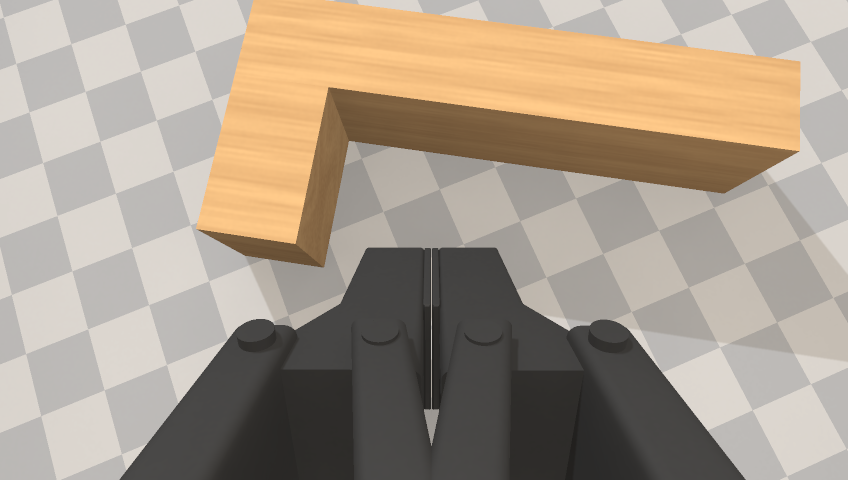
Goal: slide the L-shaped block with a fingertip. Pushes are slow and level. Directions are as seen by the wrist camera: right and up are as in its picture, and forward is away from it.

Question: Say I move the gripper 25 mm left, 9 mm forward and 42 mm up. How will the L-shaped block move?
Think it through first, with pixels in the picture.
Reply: The push goes from [431, 297] to [303, 76].
In the picture, it goes mostly up.
The center of mass is at [457, 117]. Projected to the push's height, it's at [456, 123].
The push's line passes left of the center of mass.
Pushing up, left of the center of mass, turns it clockwise.
Answer: It slides, and turns clockwise by about 35° (seen from above).
